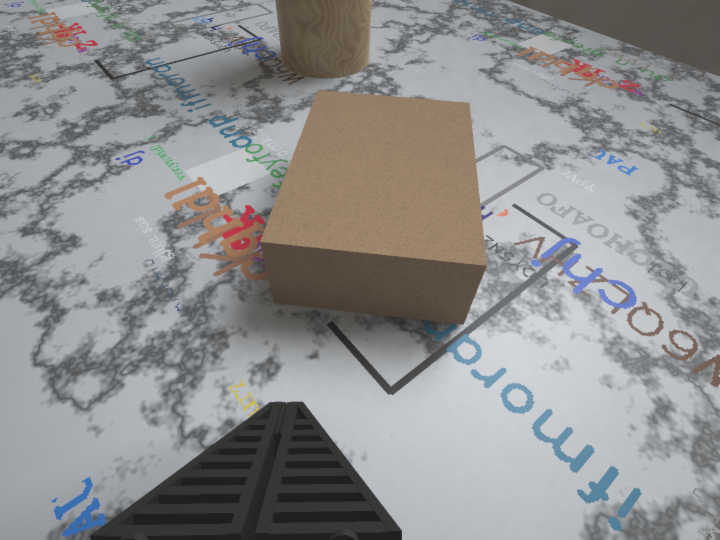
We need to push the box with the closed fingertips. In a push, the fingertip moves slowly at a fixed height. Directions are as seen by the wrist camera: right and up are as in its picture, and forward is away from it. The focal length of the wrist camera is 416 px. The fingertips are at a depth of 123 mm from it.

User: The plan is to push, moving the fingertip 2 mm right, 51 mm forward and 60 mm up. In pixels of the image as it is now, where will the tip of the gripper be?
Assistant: [314, 229]

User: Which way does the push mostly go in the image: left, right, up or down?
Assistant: up

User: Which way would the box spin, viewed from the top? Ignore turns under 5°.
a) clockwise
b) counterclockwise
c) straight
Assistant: a
